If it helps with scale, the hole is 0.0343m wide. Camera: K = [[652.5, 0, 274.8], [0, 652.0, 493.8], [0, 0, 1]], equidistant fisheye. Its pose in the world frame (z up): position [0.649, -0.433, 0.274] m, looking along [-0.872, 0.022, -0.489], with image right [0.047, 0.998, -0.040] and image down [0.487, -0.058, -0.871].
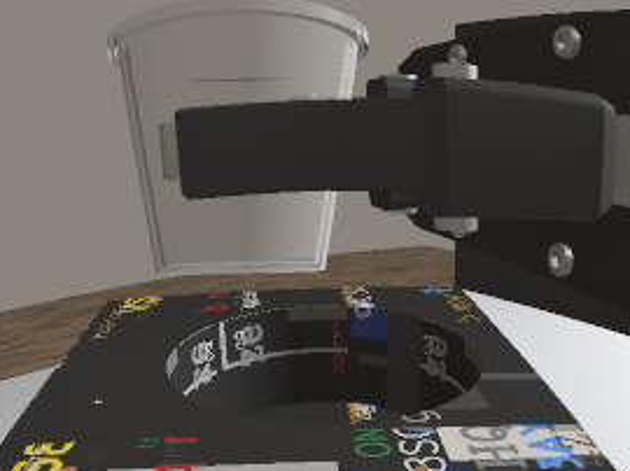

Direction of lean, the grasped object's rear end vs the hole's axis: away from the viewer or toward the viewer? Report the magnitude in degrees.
11 degrees away
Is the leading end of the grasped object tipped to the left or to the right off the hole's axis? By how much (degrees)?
2 degrees left
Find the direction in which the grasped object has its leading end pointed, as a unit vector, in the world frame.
[0.12, -0.04, -0.99]
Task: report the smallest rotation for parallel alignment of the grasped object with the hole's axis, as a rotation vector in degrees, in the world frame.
[3, 11, 0]
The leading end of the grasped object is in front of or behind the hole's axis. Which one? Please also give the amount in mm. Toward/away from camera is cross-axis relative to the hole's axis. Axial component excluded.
28.7 mm behind
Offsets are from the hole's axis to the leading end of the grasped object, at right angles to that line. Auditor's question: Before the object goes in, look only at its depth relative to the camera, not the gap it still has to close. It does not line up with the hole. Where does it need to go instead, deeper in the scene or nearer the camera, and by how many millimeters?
Nearer the camera, 28.7 mm
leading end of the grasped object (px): (240, 269)
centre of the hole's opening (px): (324, 351)
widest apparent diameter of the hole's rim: 315 px
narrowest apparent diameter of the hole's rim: 118 px
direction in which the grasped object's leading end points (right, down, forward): [0.01, 0.93, 0.38]
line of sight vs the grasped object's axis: 88 degrees
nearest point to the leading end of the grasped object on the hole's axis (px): (324, 329)
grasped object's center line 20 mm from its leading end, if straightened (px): (231, 136)
